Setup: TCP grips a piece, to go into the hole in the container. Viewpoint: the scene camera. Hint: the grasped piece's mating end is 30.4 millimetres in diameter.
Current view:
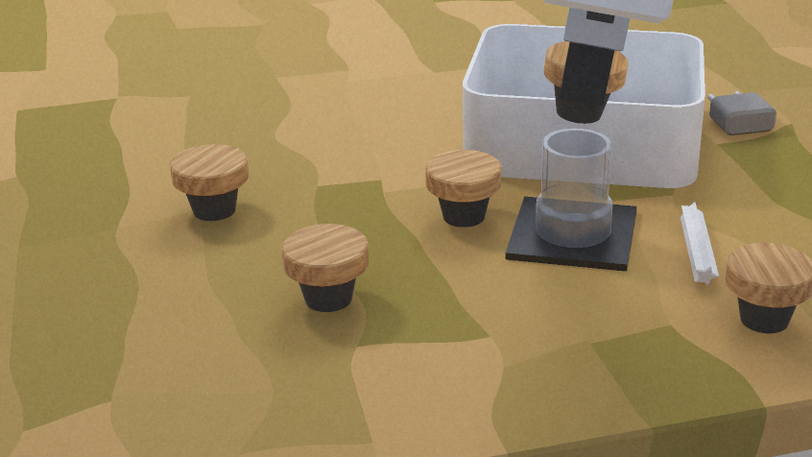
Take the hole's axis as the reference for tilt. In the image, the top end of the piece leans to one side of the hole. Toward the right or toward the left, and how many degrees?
Toward the right, 6°
